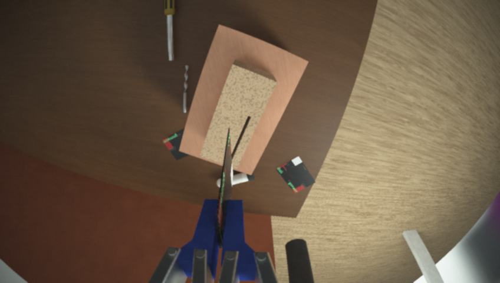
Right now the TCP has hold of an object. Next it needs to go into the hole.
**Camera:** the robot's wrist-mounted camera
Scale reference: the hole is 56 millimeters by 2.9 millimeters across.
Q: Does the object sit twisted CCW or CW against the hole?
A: It sits twisted 22° CCW.
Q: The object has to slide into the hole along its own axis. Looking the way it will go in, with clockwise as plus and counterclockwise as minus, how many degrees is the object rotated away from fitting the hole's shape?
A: -22°
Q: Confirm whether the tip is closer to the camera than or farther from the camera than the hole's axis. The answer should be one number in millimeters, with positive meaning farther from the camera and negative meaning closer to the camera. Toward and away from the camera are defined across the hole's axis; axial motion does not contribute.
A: -4
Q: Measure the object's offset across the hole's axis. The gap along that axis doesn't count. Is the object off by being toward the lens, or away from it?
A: Toward the lens, 4 mm.
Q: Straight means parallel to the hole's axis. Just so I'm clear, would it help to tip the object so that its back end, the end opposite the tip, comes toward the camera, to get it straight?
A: Yes
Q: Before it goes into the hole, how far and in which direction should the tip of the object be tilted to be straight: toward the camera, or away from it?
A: 6° away from the camera
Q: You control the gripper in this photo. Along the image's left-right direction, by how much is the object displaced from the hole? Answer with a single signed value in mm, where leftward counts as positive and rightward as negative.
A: +7 mm
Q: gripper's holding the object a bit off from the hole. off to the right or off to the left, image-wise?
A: to the left
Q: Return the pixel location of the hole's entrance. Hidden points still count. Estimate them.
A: (239, 139)
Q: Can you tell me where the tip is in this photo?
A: (230, 153)
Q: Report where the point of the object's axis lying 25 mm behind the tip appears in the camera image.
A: (228, 172)
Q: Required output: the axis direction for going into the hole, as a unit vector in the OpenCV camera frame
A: [0.00, -0.49, 0.87]
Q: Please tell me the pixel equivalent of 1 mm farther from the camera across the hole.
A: 0.8
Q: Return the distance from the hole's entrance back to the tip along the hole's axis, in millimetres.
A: 34
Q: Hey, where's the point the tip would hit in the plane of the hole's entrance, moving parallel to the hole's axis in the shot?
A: (233, 135)
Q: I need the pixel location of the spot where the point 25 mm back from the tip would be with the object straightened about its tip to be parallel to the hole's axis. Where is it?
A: (228, 169)
